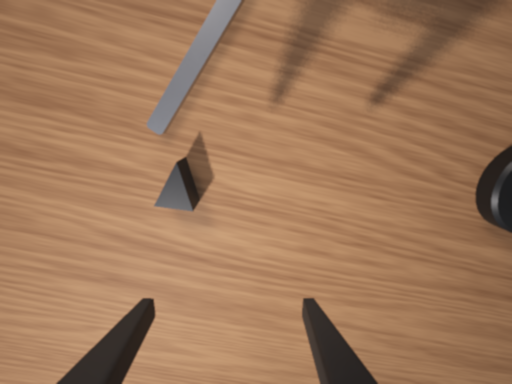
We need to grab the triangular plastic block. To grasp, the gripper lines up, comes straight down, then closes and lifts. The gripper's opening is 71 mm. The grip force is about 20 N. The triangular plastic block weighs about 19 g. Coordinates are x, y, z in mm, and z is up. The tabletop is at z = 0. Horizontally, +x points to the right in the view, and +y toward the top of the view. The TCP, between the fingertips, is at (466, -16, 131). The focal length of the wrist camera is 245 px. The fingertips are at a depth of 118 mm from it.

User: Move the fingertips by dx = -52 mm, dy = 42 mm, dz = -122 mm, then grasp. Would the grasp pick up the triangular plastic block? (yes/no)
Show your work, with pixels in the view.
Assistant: Open fingertips: (142, 170) and (221, 171)
Their height above the table: 9 mm
Way in: clear.
The fingers overlap it by 22 mm from their tips.
Width at the pads: 13 mm
Once gripped, the pads press on it about 20° from head-on.
Weight: about 19 g
Center of mass: (179, 188), 15 mm horizontally from the middle of where it's gripped
The pads can hold that.
Answer: yes
